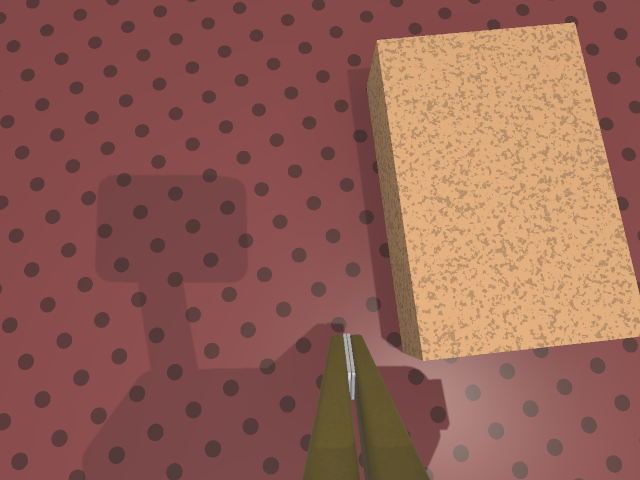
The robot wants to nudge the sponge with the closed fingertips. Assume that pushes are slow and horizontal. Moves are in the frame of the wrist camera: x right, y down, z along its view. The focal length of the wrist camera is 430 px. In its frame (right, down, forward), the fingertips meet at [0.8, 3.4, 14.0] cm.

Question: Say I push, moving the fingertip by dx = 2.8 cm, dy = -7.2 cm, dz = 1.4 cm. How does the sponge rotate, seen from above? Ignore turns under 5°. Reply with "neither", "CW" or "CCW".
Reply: CW

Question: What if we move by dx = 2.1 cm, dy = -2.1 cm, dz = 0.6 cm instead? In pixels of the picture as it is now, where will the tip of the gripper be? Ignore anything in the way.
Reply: [406, 279]

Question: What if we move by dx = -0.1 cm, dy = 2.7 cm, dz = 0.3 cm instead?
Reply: [341, 423]
